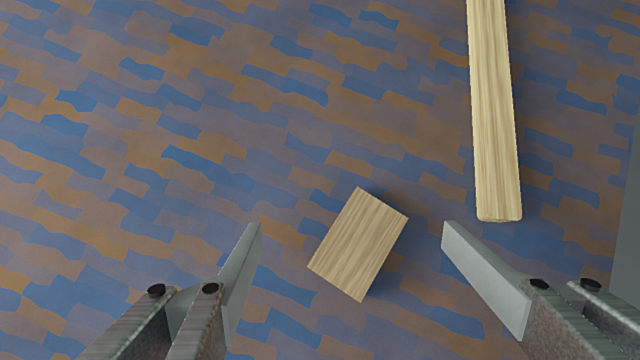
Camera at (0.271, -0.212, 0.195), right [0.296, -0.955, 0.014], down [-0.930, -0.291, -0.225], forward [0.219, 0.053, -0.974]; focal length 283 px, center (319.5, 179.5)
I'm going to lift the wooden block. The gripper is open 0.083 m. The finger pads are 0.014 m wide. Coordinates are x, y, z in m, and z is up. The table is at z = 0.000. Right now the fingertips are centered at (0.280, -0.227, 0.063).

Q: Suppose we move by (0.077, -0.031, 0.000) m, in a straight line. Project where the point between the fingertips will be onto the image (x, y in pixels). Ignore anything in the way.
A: (452, 107)

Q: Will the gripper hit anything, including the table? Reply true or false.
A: false
